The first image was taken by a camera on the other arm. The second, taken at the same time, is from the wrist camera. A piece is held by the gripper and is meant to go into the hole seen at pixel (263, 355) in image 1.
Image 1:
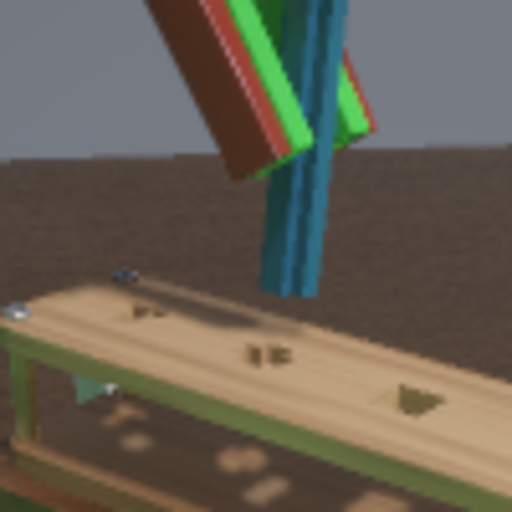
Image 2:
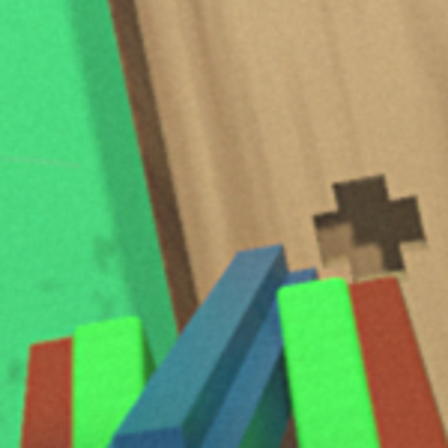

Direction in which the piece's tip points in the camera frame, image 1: [-0.14, 0.90, 0.42]
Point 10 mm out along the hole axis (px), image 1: (263, 308)
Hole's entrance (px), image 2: (369, 231)

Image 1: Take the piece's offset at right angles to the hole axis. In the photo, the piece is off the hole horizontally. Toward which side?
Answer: The right side

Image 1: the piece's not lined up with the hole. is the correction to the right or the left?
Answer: to the left
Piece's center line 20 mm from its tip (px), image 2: (245, 349)
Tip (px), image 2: (271, 299)
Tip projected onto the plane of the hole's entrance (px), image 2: (273, 278)
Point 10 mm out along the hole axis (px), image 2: (374, 250)

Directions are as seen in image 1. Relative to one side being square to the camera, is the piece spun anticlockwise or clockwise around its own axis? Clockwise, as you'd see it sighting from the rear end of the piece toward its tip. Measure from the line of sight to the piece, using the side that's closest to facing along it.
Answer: Clockwise

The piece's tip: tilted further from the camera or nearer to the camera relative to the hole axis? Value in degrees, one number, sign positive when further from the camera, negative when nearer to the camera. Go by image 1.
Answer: -4

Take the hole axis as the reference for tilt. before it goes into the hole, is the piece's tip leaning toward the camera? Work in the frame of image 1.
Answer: yes
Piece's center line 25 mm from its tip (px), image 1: (299, 167)
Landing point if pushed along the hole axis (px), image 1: (287, 336)

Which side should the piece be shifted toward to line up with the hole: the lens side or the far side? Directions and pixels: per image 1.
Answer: the lens side

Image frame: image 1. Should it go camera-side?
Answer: Yes.
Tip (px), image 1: (287, 290)
